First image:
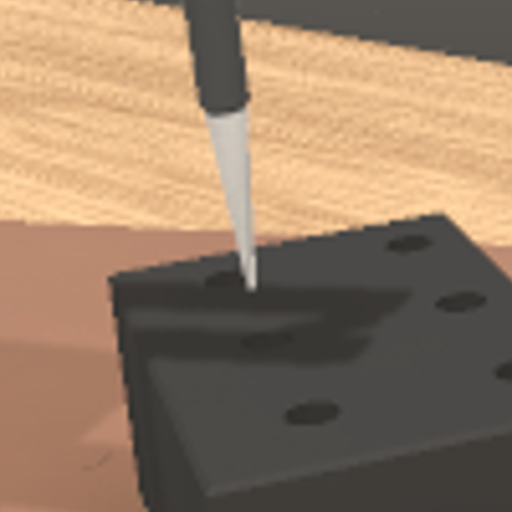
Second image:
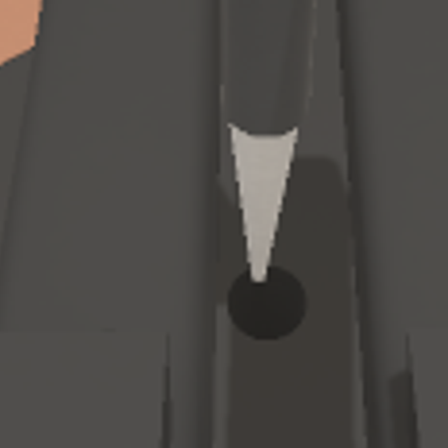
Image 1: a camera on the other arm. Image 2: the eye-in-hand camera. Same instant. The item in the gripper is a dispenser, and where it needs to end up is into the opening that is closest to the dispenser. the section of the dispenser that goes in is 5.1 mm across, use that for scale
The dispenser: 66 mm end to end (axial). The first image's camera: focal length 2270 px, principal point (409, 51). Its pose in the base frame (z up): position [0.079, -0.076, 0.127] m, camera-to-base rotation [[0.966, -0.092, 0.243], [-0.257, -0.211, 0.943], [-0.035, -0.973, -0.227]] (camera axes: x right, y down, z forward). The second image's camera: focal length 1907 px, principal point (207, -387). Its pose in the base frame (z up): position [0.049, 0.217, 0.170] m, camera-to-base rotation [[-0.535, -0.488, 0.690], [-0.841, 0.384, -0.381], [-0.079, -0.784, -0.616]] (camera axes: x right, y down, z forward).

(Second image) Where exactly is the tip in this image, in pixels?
(258, 275)
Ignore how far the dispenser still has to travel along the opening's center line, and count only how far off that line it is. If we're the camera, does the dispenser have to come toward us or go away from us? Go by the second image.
away from us
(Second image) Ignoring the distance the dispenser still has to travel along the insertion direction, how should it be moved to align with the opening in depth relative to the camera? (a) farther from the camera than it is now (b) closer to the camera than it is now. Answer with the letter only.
a
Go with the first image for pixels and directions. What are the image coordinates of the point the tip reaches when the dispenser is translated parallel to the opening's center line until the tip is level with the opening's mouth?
(258, 338)
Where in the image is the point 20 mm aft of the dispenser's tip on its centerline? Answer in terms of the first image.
(228, 128)
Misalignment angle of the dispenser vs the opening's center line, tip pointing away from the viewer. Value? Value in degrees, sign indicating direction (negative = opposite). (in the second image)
0
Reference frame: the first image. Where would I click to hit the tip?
(251, 286)
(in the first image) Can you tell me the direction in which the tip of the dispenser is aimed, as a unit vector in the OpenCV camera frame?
[0.12, 0.95, 0.28]
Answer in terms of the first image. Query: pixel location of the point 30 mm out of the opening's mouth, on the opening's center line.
(236, 99)
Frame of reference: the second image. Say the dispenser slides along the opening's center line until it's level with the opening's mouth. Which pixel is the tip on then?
(260, 318)
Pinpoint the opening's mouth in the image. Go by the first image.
(267, 340)
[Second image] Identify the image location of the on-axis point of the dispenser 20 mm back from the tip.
(264, 127)
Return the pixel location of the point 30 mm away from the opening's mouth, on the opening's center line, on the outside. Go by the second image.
(258, 82)
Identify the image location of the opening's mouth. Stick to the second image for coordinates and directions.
(266, 302)
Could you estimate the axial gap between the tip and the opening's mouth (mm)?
7 mm
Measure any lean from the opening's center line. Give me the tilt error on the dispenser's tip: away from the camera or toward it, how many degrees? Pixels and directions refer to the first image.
Away from the camera, 2°
